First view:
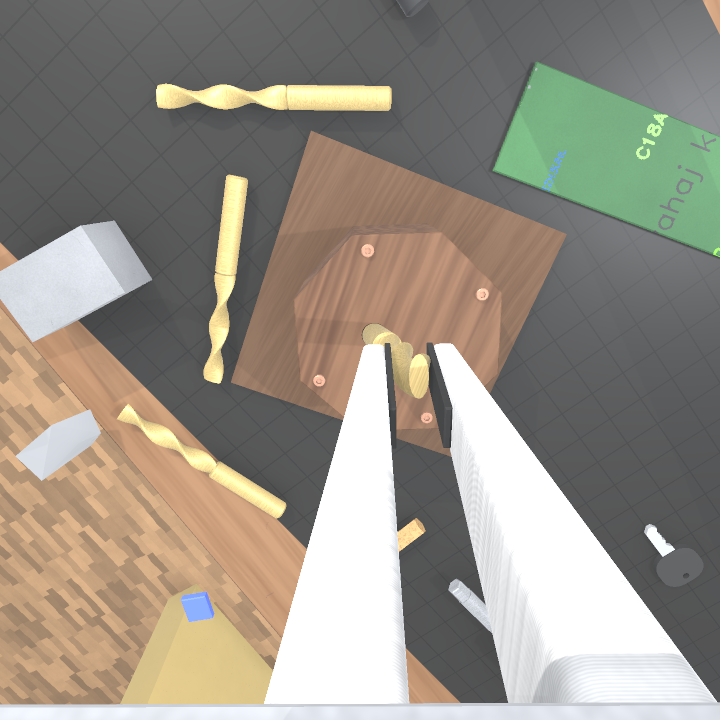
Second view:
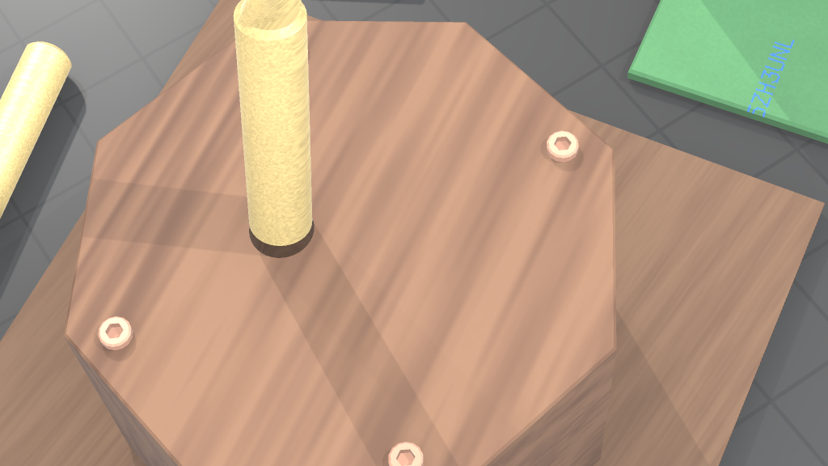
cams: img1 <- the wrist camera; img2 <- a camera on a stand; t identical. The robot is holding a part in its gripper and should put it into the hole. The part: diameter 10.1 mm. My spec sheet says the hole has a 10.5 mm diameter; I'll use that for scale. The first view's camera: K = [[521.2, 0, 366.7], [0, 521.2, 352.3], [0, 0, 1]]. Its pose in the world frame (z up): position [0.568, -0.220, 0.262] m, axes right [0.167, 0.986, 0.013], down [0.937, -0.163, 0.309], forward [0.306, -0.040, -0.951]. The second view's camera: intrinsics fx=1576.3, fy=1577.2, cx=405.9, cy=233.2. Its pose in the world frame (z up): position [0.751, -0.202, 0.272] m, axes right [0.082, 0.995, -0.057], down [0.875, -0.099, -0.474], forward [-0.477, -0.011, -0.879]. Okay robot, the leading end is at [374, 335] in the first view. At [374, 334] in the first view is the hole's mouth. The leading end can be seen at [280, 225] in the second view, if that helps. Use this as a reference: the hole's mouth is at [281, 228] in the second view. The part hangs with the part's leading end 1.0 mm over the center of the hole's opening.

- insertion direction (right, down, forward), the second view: [0.06, 0.47, 0.88]
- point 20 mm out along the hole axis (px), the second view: [264, 165]
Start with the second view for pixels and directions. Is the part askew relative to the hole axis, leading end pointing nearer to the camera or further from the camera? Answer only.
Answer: nearer
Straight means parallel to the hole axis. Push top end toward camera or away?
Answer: toward
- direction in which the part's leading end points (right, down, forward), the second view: [-0.03, 0.63, 0.78]
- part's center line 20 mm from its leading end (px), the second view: [276, 140]
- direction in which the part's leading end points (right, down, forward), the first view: [-0.08, -0.12, 0.99]
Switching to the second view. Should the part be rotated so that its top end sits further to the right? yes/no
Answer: no
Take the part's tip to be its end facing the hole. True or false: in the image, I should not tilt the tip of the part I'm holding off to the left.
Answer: True
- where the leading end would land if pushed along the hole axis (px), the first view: [374, 334]
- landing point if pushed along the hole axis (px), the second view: [281, 228]
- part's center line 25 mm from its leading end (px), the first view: [380, 341]
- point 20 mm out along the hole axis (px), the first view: [375, 349]
